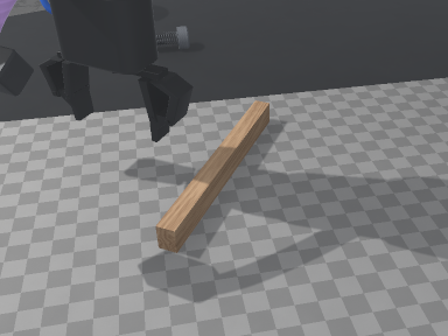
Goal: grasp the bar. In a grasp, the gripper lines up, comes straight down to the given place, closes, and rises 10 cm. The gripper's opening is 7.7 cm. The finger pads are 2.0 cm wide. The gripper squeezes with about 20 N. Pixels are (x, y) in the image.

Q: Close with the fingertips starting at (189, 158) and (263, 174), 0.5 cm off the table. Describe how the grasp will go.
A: It's held firmly, and lifts cleanly.
